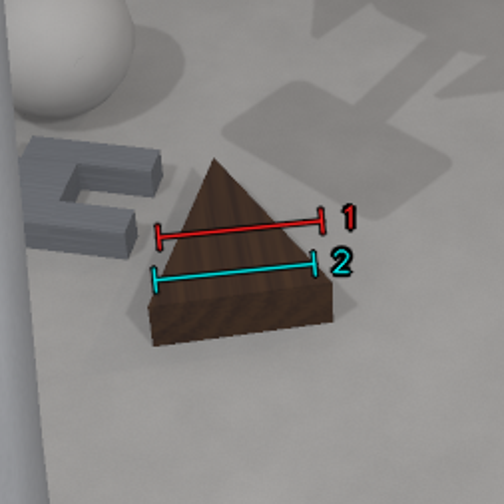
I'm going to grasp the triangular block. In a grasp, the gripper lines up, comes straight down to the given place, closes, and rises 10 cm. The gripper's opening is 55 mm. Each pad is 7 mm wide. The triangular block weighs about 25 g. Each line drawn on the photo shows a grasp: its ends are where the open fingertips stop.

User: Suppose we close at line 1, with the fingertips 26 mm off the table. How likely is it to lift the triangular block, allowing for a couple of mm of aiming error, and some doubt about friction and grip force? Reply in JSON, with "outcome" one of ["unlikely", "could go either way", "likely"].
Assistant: {"outcome": "unlikely"}
